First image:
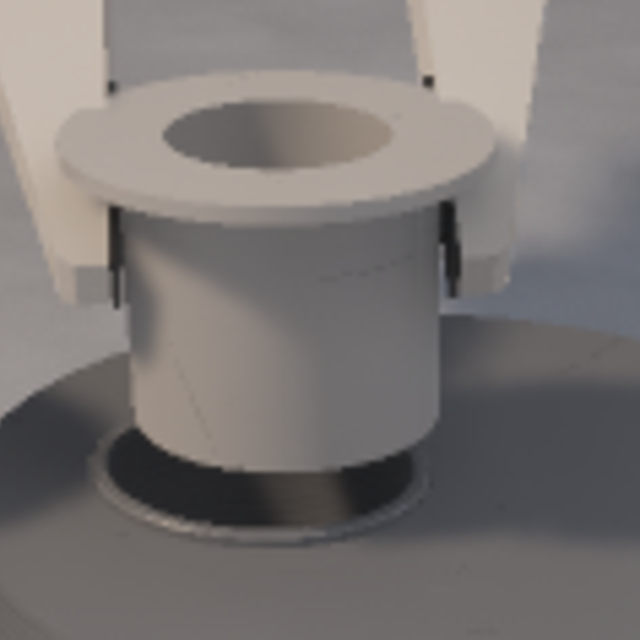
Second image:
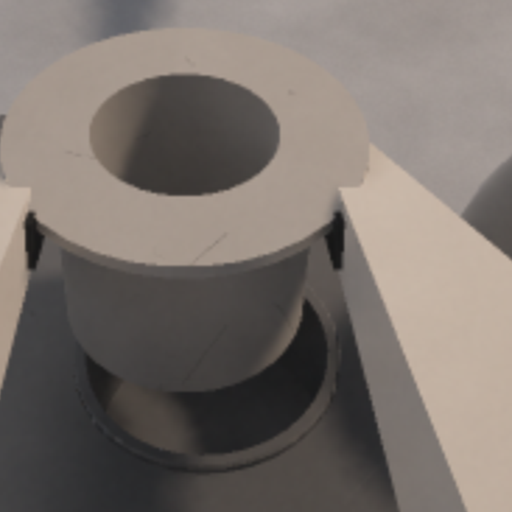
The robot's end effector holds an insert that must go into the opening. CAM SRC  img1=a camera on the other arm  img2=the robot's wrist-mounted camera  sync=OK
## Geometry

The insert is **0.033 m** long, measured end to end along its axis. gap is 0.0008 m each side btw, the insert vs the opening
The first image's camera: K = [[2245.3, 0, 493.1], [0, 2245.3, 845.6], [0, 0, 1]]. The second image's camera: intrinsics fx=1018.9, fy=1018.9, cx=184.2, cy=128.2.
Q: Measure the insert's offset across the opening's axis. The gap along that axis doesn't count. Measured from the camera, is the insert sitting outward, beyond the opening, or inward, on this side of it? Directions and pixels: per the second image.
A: Outward

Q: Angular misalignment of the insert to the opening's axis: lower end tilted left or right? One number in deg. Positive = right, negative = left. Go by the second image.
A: -3

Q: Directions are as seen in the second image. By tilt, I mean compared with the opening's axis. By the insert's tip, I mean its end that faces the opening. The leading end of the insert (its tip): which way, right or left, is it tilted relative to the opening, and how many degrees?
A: Left, 3°

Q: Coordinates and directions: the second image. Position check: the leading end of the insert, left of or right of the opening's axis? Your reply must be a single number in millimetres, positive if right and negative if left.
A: -2.9

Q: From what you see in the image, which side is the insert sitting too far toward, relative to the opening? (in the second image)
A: The left

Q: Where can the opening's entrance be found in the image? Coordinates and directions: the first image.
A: [261, 462]

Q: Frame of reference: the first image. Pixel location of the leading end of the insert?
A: [287, 407]

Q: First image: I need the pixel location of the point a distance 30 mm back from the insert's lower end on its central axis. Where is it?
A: [279, 160]

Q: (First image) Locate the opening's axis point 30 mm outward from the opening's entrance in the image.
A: [262, 224]

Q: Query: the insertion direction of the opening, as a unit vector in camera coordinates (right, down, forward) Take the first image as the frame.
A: [-0.06, 0.83, 0.55]

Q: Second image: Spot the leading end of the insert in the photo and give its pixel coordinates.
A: [184, 294]

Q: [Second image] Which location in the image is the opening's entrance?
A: [206, 347]

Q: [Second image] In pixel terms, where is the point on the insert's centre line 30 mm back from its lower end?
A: [184, 148]

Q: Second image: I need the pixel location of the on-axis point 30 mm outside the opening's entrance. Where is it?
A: [199, 214]

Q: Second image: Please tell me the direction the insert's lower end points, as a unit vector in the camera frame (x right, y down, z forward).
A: [0.00, 0.77, 0.64]

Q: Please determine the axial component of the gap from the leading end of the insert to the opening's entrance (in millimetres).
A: 8.8 mm

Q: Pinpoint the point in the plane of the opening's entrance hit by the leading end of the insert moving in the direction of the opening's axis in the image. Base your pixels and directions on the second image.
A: [187, 329]

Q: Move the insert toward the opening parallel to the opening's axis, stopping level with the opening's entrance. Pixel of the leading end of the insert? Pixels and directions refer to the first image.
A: [286, 474]
